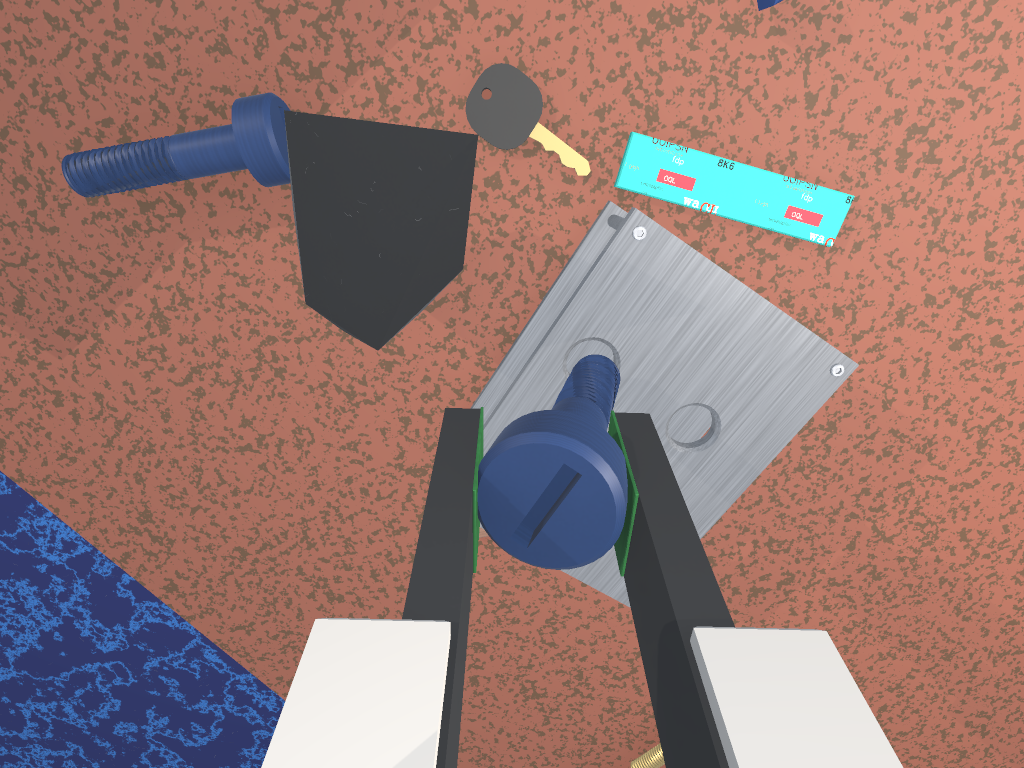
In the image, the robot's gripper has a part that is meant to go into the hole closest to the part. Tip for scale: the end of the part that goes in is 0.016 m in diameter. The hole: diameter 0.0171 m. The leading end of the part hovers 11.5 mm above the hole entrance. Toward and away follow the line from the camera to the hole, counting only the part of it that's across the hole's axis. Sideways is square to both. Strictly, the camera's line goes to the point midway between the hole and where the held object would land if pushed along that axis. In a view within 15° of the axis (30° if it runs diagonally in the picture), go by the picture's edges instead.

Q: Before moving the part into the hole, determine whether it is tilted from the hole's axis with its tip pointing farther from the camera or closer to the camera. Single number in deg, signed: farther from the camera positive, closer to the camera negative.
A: 7
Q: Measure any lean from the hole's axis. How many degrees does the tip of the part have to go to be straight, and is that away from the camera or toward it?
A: 7°, toward the camera
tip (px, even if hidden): (596, 376)
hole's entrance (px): (591, 365)
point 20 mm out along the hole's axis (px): (599, 385)
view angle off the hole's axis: 20°
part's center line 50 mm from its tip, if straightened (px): (624, 446)
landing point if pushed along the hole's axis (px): (591, 365)
